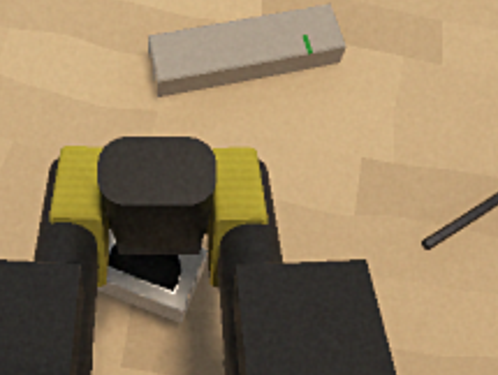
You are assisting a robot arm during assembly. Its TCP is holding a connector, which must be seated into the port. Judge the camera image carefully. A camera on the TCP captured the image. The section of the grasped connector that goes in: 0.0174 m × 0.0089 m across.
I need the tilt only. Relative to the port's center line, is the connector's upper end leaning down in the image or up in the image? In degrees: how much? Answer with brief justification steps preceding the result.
Tip at x=159, y=235
30 mm back along its center line: x=157, y=194
If it were straight, that would be at x=156, y=193
The difference has a component of 0.5 px down in the image
At about 5.28 px/mm, that's 0.5 / 5.28 = 0.1 mm
Its upper end leans asin(0.1 / 30) = 0° that way
Final answer: 0°
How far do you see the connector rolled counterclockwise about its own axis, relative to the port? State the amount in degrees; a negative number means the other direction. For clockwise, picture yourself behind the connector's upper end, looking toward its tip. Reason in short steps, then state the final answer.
Across its tip, its midline runs from x=119, y=234 to x=199, y=234
Matched to the port, that would run from x=122, y=220 to x=197, y=249
So it's rolled about 22° counterclockwise
Final answer: 22
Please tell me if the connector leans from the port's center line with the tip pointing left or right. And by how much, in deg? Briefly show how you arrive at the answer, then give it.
Tip at x=159, y=235
30 mm back along its center line: x=157, y=194
If it were straight, that would be at x=156, y=193
The difference has a component of 1.4 px right
At about 5.6 px/mm, that's 1.4 / 5.6 = 0.2 mm
Its upper end leans asin(0.2 / 30) = 0° that way
Final answer: 0°
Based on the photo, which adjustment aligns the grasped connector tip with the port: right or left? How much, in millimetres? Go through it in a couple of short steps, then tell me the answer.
Tip at x=159, y=235, port at x=146, y=261
Gap along the axis ≈ 15.9 mm
Pushed straight in, it lands at x=160, y=251
Its miss has a component of 14.7 px right
Scale that way ≈ 4.21 px/mm
Offset = 14.7 / 4.21 = 3.5 mm
Final answer: 3.5 mm left
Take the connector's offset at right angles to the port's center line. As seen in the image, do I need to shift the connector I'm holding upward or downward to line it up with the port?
downward
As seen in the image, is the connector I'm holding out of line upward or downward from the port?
upward
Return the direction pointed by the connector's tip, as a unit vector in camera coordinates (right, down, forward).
[-0.02, 0.52, 0.85]
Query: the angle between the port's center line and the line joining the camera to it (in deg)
12
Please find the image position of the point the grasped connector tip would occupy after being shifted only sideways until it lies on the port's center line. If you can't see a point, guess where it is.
x=143, y=245
